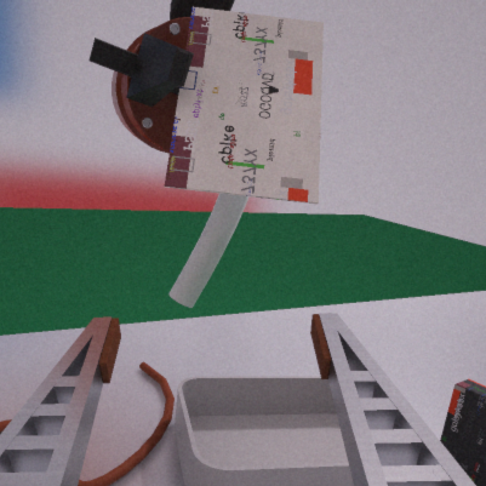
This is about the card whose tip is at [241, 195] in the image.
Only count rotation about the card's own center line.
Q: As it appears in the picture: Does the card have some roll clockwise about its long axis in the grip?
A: No
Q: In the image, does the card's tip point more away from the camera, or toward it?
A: Toward
